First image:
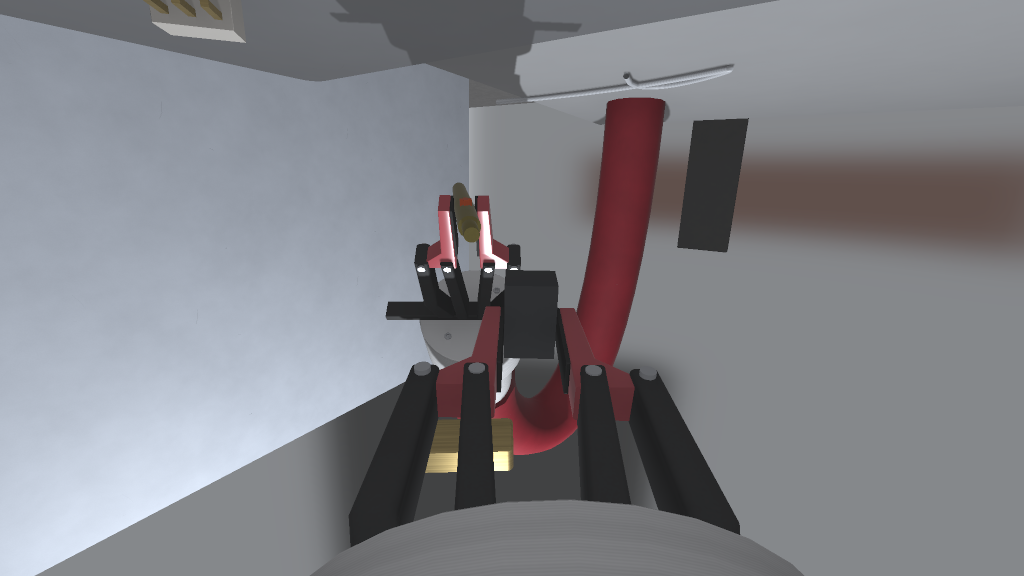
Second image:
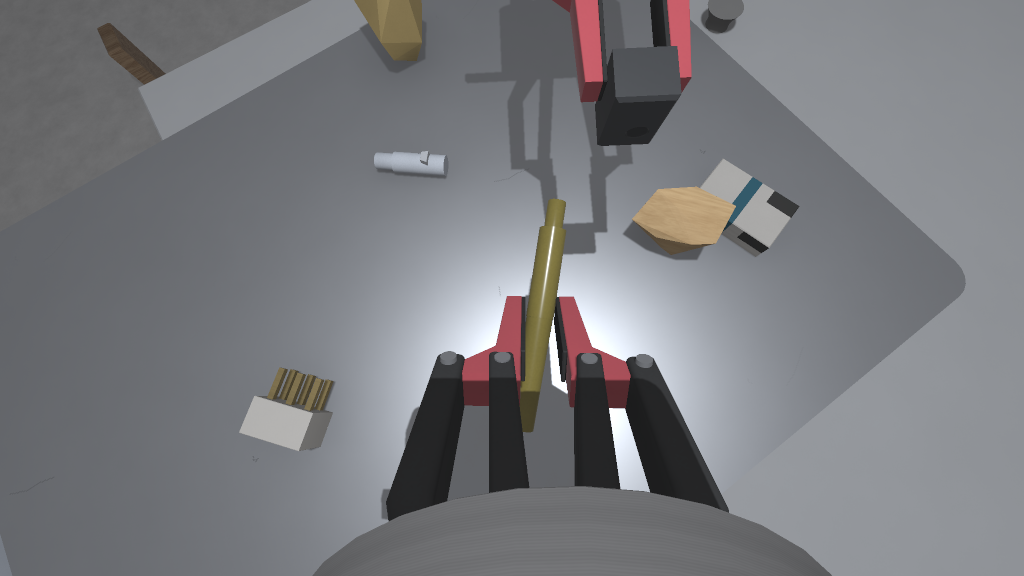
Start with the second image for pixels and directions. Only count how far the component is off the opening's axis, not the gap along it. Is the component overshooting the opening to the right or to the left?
left
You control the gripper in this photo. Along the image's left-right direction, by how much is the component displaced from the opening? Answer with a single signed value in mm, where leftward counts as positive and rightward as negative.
+30 mm
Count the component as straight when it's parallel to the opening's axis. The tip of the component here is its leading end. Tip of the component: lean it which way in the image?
Left
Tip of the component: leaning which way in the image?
Right
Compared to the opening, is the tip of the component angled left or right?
Right.
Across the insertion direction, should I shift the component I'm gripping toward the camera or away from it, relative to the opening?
I should shift it toward the camera.
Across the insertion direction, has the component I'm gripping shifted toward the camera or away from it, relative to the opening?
It has shifted away from the camera.
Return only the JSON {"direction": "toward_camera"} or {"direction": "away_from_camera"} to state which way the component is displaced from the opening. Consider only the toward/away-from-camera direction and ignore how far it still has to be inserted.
{"direction": "away_from_camera"}
